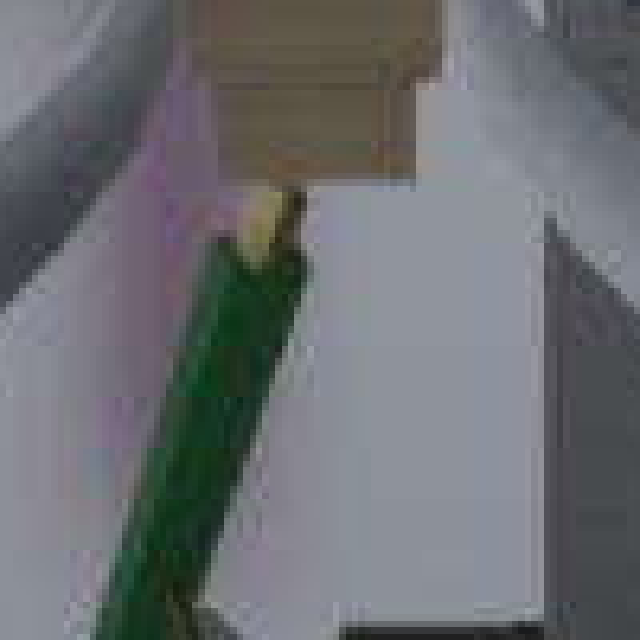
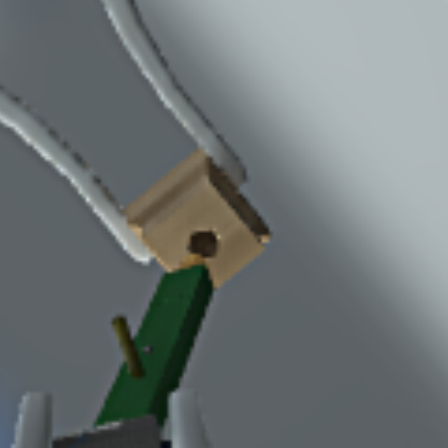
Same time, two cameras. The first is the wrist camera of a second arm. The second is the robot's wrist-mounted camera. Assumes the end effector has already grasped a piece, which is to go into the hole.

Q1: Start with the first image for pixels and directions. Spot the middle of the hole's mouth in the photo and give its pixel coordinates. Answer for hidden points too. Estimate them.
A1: [316, 124]

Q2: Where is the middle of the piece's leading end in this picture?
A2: [284, 180]

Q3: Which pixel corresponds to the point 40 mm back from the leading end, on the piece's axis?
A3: [158, 573]

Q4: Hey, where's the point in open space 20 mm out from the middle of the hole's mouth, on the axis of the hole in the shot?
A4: [318, 346]

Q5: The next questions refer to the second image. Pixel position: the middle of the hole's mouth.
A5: [204, 244]

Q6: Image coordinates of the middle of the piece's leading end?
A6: [196, 263]

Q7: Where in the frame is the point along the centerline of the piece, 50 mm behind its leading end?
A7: [125, 435]

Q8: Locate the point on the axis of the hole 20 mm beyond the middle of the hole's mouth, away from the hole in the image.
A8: [215, 278]

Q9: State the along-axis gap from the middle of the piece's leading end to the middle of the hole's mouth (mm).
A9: 5 mm

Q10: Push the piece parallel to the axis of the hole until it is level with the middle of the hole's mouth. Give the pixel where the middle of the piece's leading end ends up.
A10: [194, 255]

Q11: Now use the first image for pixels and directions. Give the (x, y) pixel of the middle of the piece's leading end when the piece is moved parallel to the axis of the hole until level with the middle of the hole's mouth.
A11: [283, 122]

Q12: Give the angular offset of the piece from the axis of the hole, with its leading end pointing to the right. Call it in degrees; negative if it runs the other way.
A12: 15

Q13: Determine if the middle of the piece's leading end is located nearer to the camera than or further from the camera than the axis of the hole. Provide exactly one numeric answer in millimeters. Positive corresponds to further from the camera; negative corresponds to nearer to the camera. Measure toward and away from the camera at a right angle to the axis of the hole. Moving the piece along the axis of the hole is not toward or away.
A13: 0

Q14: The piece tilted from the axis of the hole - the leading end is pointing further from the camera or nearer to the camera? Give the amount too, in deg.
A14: further, 1°

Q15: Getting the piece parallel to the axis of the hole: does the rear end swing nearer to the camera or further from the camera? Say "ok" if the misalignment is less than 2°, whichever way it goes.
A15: ok

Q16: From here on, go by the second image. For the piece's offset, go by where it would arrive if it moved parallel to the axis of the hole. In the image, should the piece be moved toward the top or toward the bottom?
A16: Top
